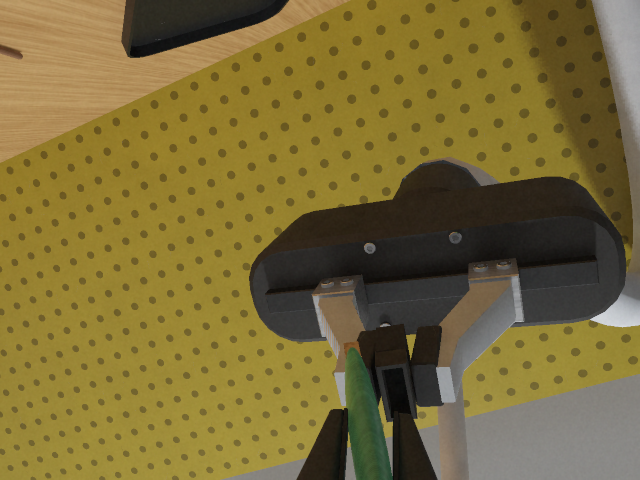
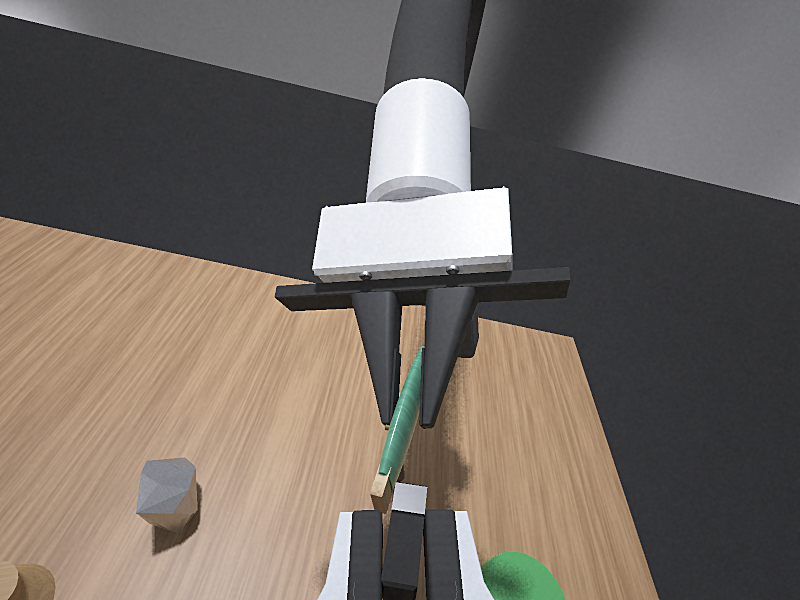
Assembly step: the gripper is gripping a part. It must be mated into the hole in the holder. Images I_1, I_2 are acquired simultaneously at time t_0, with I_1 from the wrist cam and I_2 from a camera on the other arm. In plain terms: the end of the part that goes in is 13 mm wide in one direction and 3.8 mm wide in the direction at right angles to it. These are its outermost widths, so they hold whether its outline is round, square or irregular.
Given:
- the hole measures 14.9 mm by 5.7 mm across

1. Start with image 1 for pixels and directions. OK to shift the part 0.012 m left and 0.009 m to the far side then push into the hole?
No. That move goes the wrong way. Tilt the part's rear end 7.8 deg left, pivoting on its leading end. Roll it 4.9 deg counterclockwise, as seen from its rear end. Move the part 0.012 m right and 0.009 m to the far side. Then guide it straight in.

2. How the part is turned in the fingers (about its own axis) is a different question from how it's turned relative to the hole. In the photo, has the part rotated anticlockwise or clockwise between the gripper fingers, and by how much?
It has rotated 7.6° anticlockwise between the fingers.

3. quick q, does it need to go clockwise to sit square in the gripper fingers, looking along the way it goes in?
yes
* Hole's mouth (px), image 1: [396, 393]
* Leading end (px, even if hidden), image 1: [353, 363]
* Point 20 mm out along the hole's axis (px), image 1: [398, 440]
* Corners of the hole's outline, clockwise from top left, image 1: [381, 370], [402, 367], [411, 415], [391, 418]
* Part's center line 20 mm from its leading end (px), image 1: [360, 404]
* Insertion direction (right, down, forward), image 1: [0.11, -0.29, 0.95]
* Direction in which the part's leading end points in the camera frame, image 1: [-0.03, -0.26, 0.96]
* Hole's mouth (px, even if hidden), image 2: [410, 496]
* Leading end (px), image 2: [378, 504]
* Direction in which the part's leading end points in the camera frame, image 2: [-0.28, 0.66, -0.70]
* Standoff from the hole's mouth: 0.000 m
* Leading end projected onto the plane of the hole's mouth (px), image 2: [377, 506]
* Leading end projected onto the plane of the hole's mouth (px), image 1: [353, 362]

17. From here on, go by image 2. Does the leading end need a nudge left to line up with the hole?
No

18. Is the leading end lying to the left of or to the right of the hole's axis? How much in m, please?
Left, 0.009 m
